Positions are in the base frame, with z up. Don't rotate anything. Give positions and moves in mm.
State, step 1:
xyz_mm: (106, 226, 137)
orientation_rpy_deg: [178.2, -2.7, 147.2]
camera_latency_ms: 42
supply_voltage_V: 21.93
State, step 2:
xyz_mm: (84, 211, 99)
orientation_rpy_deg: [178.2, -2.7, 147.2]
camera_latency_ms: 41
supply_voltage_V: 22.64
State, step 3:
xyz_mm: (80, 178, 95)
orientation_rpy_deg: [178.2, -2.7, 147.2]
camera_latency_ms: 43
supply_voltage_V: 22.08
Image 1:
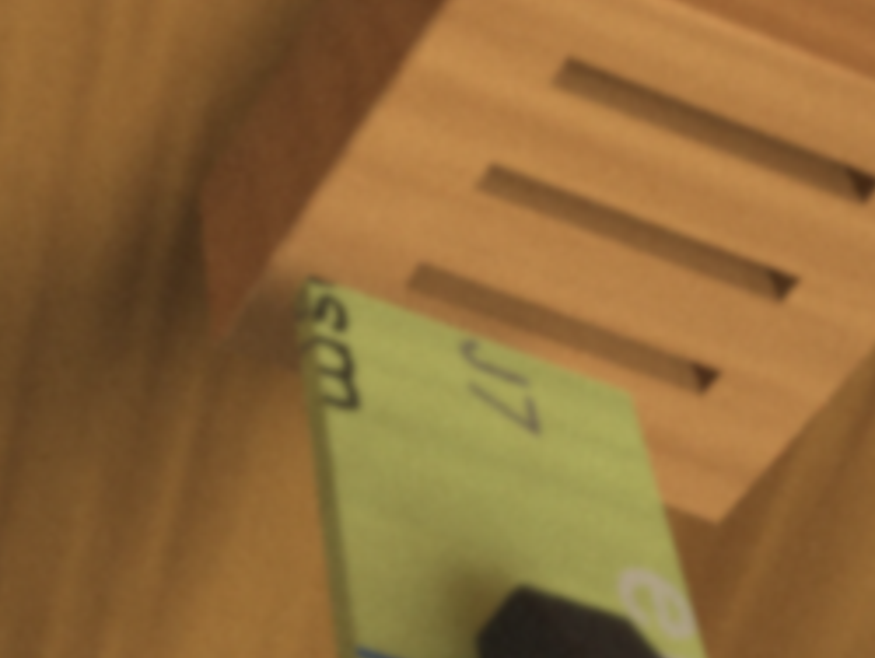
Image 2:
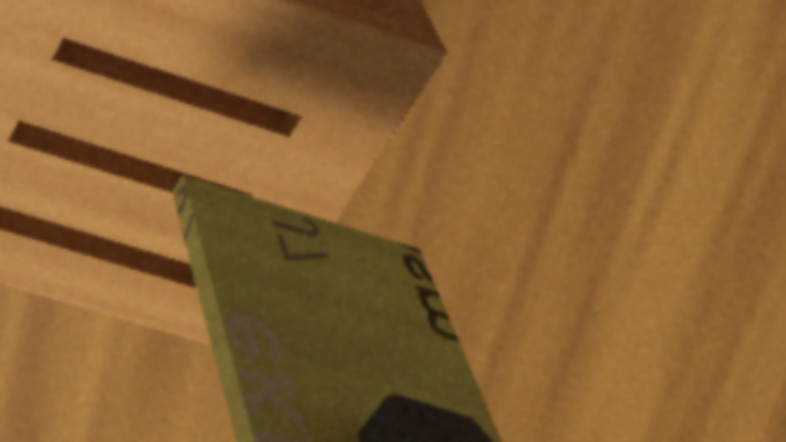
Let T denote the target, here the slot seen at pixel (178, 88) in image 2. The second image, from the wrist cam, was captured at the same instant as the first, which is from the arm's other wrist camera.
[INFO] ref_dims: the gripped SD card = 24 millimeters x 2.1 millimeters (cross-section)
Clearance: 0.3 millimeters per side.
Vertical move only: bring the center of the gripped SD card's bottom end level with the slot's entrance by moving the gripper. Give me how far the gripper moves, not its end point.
(0, 0, -10)
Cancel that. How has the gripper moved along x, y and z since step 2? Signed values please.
(-4, -33, -4)
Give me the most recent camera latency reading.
43 ms
